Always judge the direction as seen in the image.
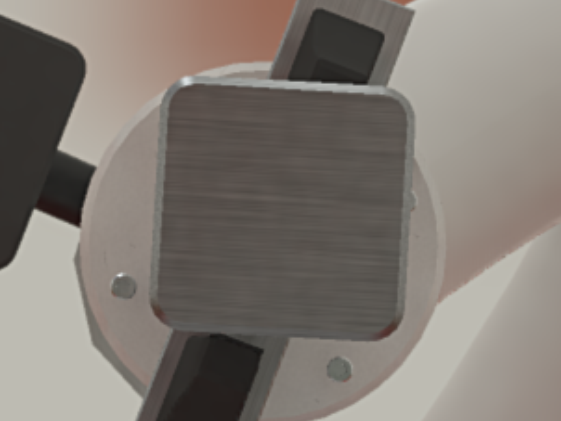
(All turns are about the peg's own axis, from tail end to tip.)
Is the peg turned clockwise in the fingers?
No
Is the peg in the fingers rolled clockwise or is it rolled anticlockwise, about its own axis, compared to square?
Anticlockwise
